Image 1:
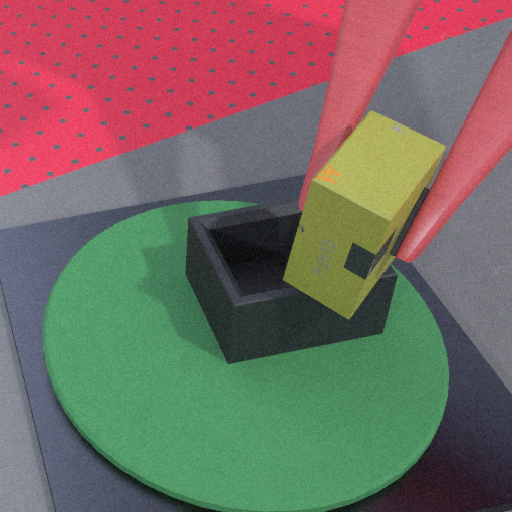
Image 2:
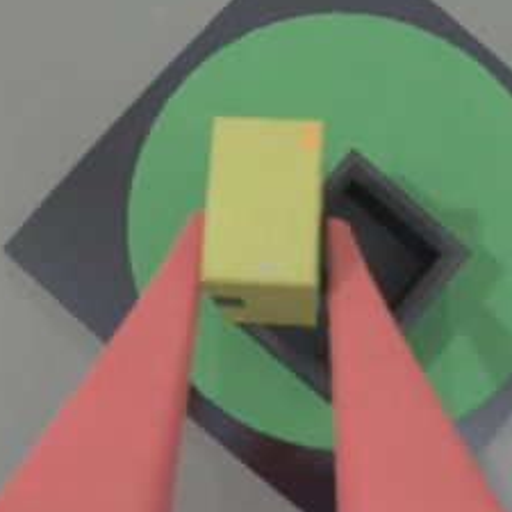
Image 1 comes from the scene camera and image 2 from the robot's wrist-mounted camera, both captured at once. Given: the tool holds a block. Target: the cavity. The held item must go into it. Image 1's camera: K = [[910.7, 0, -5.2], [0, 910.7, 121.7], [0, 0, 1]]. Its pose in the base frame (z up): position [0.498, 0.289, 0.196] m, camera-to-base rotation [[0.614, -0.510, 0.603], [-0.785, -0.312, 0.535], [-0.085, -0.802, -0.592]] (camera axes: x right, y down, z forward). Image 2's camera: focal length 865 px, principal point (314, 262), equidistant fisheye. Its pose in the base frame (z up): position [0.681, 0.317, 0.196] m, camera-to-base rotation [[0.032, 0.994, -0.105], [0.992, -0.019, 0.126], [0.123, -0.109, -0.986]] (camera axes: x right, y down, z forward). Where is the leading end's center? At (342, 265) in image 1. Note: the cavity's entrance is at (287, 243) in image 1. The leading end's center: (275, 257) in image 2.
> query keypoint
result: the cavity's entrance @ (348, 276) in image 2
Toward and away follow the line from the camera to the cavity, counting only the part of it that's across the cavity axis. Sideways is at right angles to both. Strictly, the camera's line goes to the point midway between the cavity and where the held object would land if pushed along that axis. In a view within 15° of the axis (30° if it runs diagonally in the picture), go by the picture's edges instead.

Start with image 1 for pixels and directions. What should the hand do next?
Swing the block's tail end 4.8° to the left and 8.7° further from the camera, pivoting on its leading end. Roll it 37.3° clockwise, as seen from its tail end. Shift the block 1.31 cm to the left and 0.76 cm further from the camera. Then slide it straight in.
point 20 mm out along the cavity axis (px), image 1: (296, 183)
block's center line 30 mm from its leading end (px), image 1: (371, 185)
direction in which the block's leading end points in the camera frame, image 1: [0.06, 0.69, 0.72]
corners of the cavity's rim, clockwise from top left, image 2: (355, 175), (444, 253), (341, 379), (248, 299)
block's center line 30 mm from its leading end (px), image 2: (266, 212)
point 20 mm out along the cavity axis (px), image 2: (367, 265)
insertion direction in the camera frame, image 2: [-0.12, 0.11, 0.99]
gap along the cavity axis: 0.36 cm
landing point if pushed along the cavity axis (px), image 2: (273, 259)
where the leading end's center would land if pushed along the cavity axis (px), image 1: (340, 276)
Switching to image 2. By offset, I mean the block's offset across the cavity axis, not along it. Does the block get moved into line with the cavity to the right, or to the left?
right
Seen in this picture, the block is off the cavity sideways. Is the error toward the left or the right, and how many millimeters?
Toward the left, 14.8 mm
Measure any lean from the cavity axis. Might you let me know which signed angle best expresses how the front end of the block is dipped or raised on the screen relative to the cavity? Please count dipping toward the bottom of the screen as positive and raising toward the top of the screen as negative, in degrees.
+6.7°
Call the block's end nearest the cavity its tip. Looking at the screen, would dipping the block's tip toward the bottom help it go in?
No
